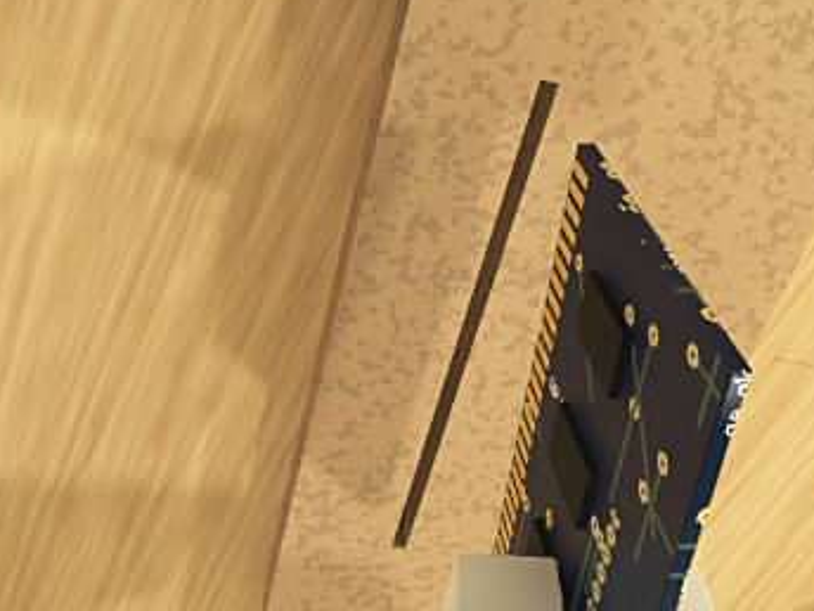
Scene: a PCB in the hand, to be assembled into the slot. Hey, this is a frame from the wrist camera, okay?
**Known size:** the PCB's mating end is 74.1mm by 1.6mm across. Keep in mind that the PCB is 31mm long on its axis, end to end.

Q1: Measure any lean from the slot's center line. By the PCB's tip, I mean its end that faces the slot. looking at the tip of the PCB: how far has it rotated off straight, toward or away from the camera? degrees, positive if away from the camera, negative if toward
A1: +5°
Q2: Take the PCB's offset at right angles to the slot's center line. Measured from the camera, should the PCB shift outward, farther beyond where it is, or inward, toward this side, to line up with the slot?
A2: Inward
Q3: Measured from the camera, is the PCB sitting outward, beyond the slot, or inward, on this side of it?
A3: Outward
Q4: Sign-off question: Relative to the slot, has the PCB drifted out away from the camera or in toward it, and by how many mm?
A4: Out away from the camera, 1.7 mm
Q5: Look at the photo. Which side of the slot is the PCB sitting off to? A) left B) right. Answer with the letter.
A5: B
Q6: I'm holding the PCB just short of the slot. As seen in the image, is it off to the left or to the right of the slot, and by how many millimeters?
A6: To the right, 4.5 mm
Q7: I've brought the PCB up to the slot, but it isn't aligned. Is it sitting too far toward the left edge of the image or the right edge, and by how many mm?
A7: The right edge, 4.5 mm
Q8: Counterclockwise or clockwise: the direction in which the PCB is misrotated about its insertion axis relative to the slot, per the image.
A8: counterclockwise
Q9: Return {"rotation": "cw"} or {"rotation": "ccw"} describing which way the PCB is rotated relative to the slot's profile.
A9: {"rotation": "ccw"}
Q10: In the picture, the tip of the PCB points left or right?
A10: left
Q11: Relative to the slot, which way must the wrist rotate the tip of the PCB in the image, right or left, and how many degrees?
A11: Right, 7 degrees
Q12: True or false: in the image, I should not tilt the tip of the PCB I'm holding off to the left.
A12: True
